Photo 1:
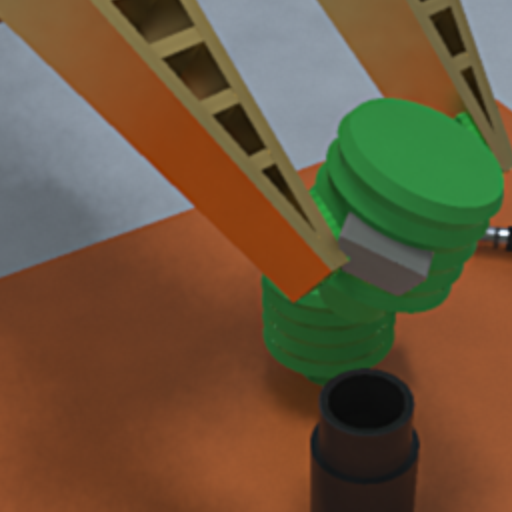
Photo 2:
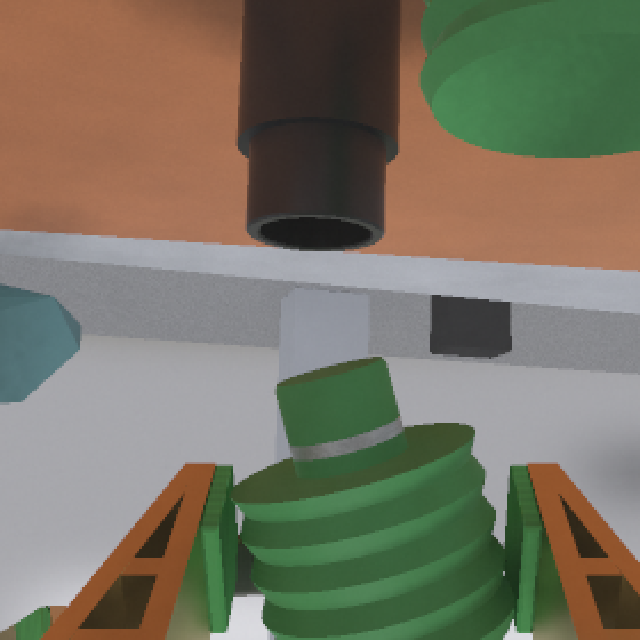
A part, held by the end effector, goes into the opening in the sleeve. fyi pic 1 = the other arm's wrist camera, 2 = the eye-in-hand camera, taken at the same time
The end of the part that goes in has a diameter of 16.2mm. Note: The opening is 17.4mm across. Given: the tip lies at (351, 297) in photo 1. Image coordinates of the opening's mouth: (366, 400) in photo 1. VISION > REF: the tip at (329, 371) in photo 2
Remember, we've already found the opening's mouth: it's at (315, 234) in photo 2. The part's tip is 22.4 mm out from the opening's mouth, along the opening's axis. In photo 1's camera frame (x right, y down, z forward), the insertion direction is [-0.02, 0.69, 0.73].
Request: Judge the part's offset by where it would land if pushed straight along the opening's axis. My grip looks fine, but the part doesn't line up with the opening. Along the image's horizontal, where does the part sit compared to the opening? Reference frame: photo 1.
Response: To the left of it.

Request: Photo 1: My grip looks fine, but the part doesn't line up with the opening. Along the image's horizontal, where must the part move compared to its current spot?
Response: To the right of it.

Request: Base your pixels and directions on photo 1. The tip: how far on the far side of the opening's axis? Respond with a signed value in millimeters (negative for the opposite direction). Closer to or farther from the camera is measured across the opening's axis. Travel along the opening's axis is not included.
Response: 9

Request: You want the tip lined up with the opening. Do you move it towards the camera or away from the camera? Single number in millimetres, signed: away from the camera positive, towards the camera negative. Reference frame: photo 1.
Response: -9

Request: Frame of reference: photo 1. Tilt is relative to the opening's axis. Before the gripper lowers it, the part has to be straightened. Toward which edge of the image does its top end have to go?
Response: Left
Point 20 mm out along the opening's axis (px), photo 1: (369, 333)
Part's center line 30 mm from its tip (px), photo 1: (407, 189)
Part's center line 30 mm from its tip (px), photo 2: (382, 575)
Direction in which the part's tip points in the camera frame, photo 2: [-0.25, -0.97, -0.04]
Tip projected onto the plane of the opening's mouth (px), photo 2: (333, 217)
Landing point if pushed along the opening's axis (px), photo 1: (349, 372)

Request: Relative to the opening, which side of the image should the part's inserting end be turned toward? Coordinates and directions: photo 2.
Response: Right

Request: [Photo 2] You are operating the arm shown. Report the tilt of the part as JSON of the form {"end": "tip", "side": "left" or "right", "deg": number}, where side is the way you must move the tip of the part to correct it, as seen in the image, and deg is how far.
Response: {"end": "tip", "side": "right", "deg": 16}
